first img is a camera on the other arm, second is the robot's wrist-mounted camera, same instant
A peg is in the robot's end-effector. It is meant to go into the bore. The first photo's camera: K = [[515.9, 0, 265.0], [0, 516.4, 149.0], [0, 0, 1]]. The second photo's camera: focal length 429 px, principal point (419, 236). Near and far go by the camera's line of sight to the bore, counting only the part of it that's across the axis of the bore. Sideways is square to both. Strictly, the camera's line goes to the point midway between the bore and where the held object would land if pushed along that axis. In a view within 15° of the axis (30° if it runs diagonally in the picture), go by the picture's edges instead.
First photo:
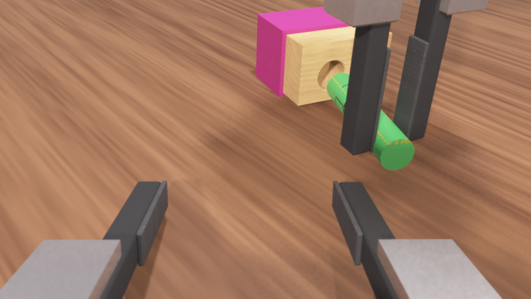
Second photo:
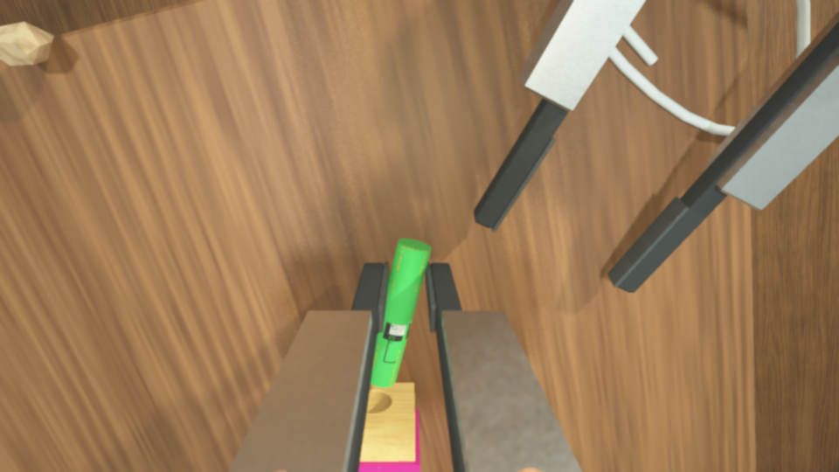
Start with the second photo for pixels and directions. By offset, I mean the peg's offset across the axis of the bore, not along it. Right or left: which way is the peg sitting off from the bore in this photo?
right
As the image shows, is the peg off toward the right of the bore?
Yes
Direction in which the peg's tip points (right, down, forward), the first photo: [-0.22, -0.51, 0.83]
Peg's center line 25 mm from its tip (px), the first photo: (358, 108)
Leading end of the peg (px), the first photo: (340, 86)
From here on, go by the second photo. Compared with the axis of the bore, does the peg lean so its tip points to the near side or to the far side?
Far side
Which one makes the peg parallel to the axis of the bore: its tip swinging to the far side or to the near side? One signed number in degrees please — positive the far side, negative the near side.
-2
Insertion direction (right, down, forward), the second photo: [-0.01, 0.96, 0.28]
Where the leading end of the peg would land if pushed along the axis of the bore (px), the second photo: (380, 401)
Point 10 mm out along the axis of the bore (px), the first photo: (342, 83)
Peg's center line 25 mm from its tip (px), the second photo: (392, 330)
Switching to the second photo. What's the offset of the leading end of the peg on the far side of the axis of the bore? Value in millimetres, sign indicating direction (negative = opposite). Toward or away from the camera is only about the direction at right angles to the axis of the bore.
-0.4
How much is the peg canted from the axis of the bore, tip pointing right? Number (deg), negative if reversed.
-13
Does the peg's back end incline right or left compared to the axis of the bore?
Right
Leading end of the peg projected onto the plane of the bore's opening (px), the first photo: (326, 76)
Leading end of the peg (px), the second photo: (380, 377)
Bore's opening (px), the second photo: (373, 400)
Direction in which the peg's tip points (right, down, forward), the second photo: [-0.24, 0.93, 0.28]
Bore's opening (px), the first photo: (331, 75)
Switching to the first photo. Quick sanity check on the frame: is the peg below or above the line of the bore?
Below
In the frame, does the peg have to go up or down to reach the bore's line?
It has to go up in the frame.
